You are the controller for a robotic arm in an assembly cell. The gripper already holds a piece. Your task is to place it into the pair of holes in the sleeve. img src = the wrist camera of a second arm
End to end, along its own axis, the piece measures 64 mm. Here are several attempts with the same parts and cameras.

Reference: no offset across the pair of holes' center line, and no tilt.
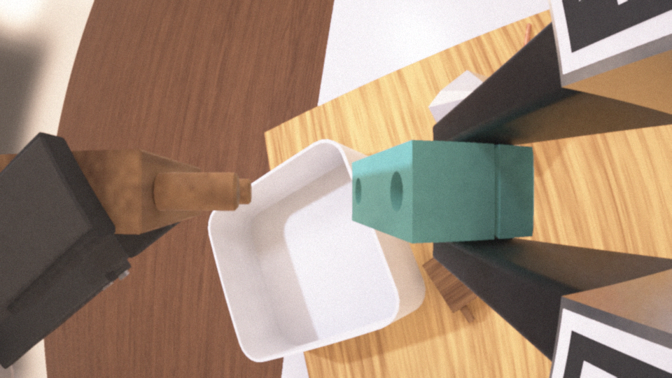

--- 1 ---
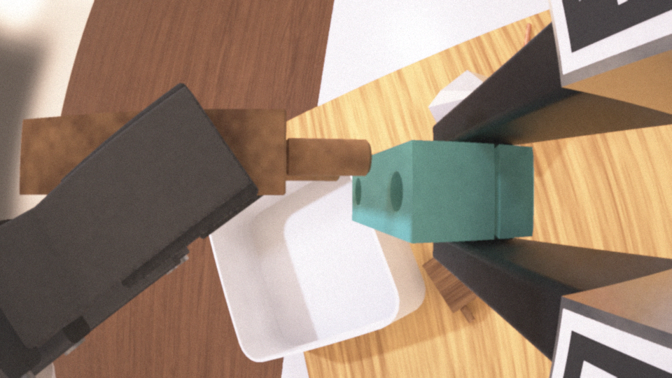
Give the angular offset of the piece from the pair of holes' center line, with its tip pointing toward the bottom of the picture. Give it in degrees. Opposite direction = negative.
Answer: 0
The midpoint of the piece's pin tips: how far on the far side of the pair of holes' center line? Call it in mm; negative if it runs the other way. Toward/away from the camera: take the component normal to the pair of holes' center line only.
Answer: 1
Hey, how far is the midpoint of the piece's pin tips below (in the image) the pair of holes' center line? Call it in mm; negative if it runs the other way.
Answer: -6
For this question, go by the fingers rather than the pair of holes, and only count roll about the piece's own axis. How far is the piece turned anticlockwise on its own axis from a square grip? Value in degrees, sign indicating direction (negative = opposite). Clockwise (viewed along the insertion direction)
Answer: 0
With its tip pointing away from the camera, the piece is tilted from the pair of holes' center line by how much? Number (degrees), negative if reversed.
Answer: 0
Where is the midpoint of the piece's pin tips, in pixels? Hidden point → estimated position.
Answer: (350, 164)
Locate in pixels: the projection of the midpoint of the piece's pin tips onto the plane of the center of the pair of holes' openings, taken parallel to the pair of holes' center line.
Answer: (373, 164)

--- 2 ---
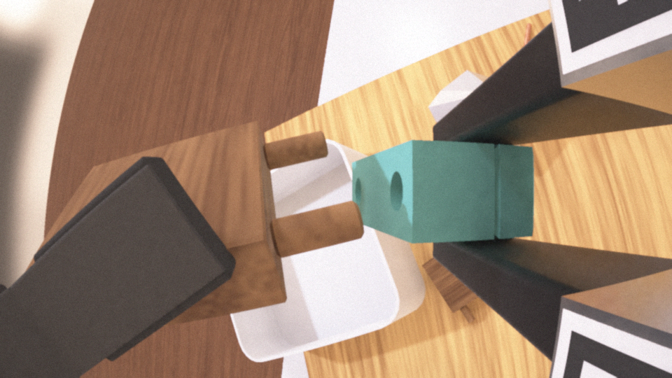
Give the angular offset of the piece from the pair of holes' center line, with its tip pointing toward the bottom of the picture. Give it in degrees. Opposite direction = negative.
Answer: -13
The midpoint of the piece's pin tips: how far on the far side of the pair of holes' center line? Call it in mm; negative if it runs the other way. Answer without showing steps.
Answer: -6
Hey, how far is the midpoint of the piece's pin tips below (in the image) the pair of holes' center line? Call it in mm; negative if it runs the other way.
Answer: -4
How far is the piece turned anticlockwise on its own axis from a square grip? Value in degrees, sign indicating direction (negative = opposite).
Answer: -26
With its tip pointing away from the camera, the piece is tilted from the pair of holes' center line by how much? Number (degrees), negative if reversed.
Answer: -3
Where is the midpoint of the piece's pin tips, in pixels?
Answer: (339, 174)
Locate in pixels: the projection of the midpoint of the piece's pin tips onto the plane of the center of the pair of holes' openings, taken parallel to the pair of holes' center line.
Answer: (380, 174)

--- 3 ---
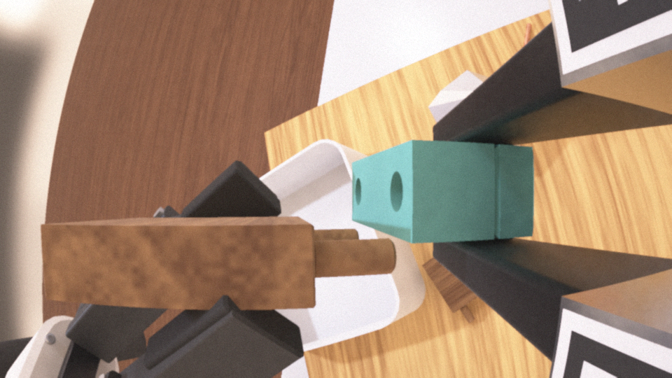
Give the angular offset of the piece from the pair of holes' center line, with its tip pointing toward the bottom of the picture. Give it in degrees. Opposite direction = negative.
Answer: -1
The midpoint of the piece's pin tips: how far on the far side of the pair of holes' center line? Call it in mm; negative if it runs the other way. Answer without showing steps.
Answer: 1
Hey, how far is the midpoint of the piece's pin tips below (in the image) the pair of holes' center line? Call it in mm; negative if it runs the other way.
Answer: 12
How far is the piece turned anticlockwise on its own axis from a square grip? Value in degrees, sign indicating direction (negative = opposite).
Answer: 30
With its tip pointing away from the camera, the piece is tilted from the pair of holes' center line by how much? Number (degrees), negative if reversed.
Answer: -1
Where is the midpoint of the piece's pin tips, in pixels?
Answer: (371, 246)
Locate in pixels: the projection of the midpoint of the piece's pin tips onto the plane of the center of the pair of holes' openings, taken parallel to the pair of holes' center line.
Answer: (373, 246)

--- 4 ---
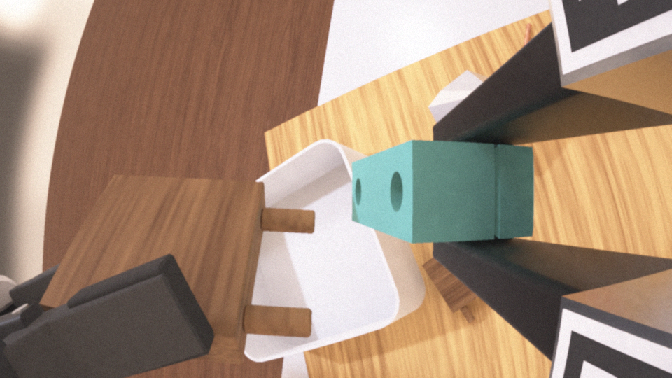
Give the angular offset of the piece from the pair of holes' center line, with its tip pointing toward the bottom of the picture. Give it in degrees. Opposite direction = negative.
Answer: 4
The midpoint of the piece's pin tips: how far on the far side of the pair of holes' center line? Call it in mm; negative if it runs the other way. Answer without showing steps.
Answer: 11
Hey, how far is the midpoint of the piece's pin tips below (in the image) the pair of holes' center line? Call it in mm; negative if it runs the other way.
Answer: 18
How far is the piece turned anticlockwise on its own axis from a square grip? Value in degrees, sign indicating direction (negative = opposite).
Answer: -30
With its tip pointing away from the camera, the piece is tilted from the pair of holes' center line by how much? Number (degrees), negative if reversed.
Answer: -5
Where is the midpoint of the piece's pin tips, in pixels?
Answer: (313, 267)
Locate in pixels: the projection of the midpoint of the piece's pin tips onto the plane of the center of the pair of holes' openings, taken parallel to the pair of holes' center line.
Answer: (363, 265)

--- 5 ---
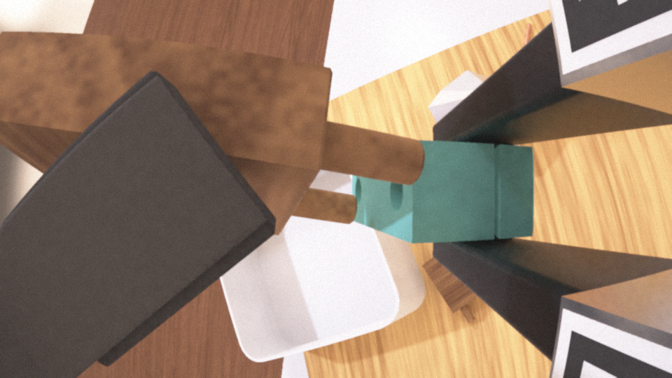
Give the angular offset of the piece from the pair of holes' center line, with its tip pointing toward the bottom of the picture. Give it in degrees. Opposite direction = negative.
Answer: 9
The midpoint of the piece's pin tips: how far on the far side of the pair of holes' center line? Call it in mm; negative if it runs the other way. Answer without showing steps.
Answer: -16
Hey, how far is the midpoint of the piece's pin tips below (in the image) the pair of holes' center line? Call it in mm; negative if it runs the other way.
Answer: 0
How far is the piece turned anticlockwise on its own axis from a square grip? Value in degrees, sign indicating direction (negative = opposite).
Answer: 18
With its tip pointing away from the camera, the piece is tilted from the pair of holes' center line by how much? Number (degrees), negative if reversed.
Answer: 3
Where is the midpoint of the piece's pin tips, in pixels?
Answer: (378, 191)
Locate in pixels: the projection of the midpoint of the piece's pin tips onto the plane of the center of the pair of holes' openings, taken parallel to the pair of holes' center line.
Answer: (395, 191)

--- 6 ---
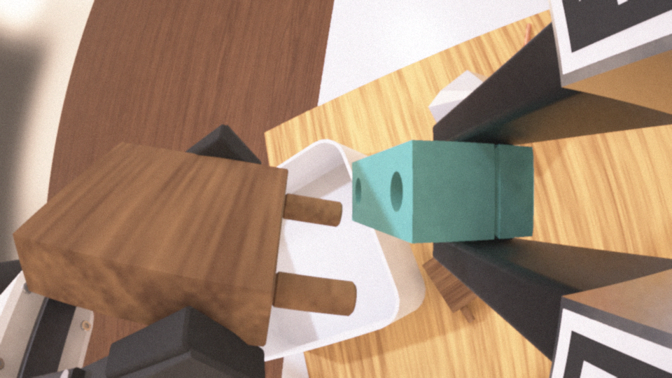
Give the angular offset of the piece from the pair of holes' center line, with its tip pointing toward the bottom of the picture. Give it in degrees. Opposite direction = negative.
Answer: 9
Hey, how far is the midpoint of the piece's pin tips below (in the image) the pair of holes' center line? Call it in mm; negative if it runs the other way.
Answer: 13
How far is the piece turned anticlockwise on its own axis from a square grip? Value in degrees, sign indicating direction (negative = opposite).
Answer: 11
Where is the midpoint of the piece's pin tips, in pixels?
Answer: (345, 250)
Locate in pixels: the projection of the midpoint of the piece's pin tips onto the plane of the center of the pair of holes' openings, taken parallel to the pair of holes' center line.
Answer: (374, 249)

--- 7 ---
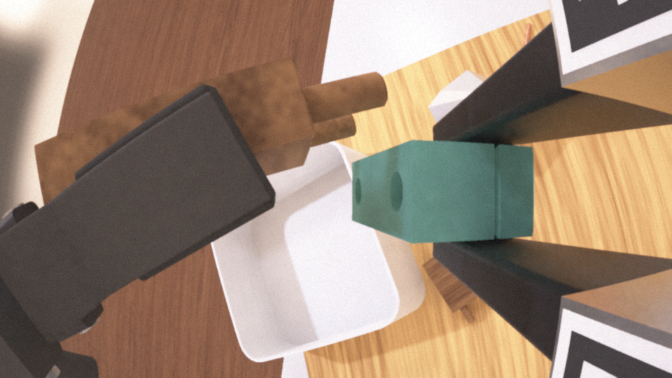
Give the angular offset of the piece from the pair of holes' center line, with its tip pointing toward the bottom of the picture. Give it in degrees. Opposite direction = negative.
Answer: -16
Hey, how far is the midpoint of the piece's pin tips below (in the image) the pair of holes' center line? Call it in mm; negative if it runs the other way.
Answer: -19
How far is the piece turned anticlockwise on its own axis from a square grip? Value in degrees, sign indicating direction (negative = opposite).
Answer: 14
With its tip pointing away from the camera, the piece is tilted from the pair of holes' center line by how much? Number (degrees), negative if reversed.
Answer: 0
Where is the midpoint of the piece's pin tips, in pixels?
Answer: (365, 108)
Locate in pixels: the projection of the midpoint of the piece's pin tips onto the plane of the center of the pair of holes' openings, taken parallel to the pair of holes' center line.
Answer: (374, 109)
